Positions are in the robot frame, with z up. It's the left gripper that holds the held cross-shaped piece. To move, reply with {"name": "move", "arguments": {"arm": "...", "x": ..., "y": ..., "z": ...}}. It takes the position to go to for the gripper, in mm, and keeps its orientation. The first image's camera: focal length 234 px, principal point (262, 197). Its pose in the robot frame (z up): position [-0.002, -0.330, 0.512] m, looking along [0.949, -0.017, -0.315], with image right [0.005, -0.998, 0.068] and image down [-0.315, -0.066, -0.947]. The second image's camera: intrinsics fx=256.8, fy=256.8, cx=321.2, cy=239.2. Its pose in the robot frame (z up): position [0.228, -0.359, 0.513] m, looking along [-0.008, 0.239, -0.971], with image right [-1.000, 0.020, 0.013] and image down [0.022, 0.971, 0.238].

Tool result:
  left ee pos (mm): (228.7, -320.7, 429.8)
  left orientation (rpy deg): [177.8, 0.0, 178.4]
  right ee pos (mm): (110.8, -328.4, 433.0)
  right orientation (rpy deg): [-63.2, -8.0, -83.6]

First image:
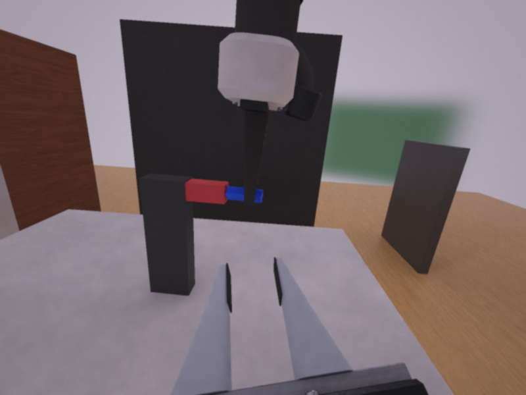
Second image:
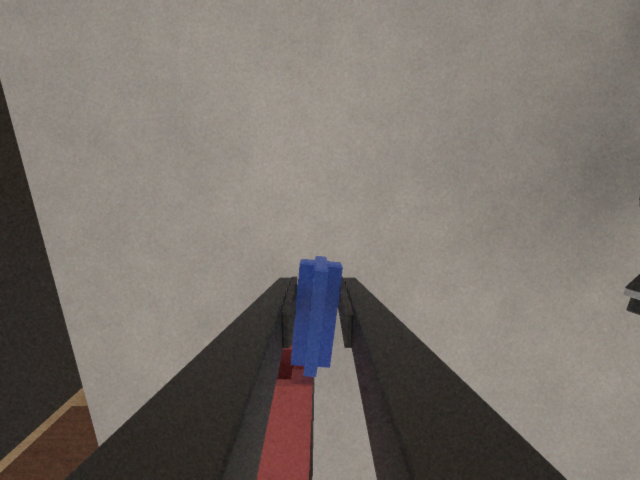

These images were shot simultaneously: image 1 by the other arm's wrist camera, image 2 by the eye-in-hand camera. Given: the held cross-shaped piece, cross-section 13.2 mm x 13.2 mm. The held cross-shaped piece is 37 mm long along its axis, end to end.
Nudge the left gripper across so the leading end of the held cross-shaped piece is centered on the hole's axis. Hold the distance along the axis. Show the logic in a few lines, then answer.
Now at (228.7, -320.7, 429.8)
Move by (9.1, -0.6, -3.1)
x: 228.7 + 9.1 = 237.8
y: -320.7 - 0.6 = -321.3
z: 429.8 - 3.1 = 426.7
Answer: {"name": "move", "arguments": {"arm": "left", "x": 237.8, "y": -321.3, "z": 426.7}}

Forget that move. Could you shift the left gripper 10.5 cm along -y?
{"name": "move", "arguments": {"arm": "left", "x": 228.7, "y": -425.7, "z": 429.8}}
